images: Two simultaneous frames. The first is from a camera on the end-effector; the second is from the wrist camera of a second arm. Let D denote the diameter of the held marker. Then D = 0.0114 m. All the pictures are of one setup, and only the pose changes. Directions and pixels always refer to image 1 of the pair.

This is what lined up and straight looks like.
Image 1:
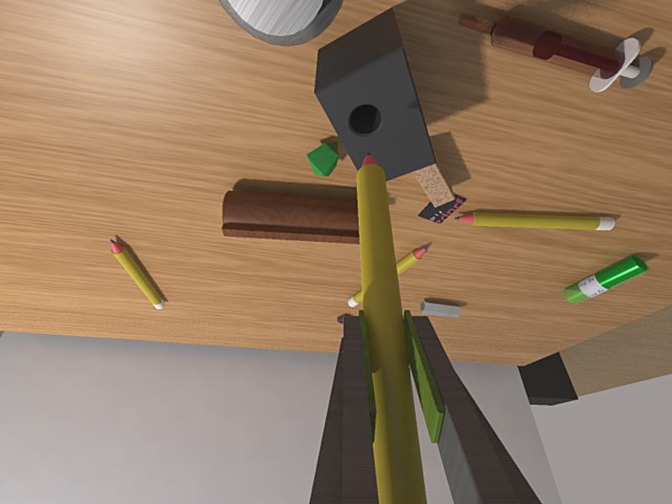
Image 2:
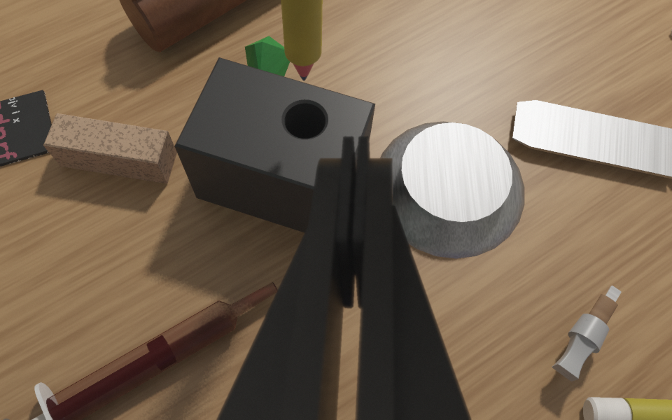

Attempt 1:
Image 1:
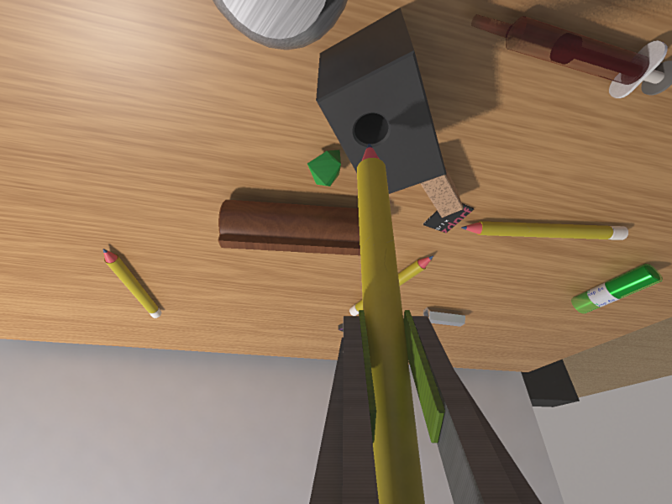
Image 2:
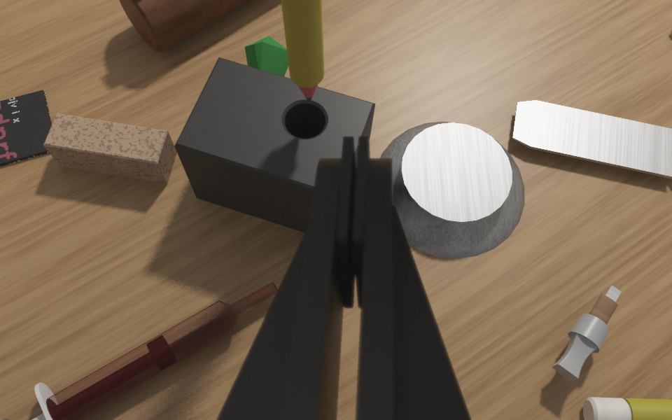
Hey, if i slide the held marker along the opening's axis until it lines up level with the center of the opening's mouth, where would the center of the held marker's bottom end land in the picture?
(367, 129)
